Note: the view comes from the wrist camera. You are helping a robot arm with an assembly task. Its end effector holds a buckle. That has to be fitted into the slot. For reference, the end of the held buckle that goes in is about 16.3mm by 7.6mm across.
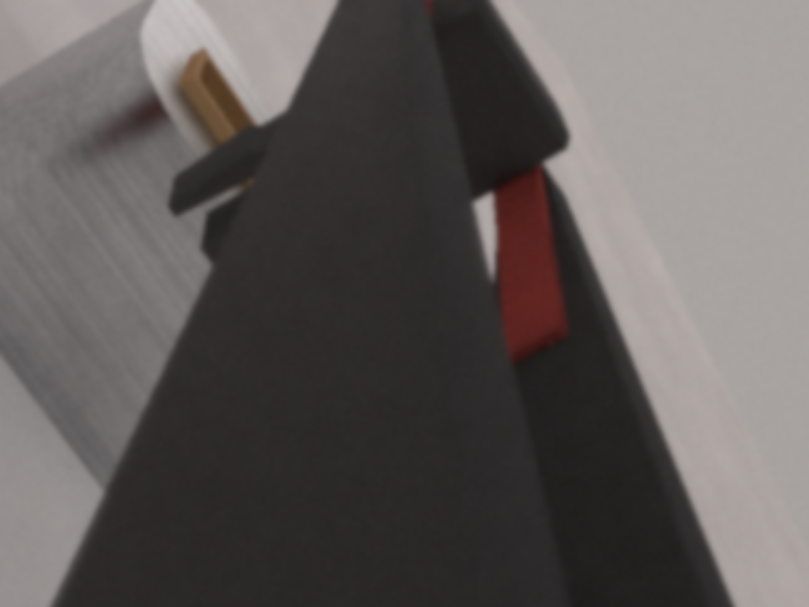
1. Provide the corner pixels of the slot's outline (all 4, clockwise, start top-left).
[207, 56], [275, 156], [270, 182], [198, 78]
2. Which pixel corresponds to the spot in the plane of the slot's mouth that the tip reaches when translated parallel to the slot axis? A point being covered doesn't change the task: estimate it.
[206, 242]
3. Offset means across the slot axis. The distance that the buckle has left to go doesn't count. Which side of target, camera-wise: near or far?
Near.
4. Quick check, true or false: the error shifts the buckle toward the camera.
True
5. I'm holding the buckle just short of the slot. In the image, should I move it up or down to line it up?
up
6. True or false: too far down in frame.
True
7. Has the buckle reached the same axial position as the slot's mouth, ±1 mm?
yes
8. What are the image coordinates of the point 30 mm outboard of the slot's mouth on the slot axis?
[431, 7]
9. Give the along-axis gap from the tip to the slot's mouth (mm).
0.2
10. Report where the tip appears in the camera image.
[208, 241]
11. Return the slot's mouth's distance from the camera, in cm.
19.3 cm
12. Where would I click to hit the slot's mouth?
[238, 118]
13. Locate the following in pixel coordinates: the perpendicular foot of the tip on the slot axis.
[239, 117]
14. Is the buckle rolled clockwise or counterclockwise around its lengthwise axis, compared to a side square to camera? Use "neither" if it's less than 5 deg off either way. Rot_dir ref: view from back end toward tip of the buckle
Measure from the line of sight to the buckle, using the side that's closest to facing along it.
counterclockwise
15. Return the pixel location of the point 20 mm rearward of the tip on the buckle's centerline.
[362, 152]
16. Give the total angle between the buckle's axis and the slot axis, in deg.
2
